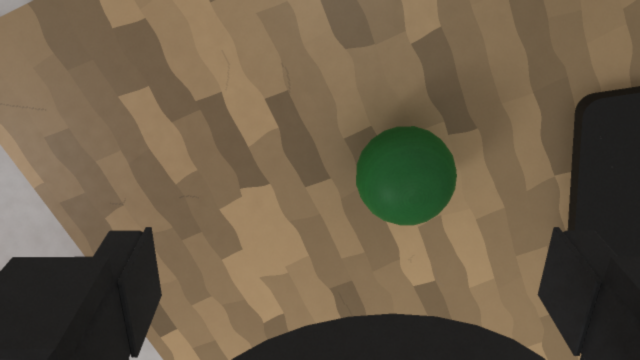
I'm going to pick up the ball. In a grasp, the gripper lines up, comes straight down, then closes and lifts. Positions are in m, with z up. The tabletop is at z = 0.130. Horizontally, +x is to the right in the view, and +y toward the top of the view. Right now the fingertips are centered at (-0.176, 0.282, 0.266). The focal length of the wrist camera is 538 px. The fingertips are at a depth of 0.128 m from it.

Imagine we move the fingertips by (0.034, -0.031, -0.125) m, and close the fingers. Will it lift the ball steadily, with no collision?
Yes
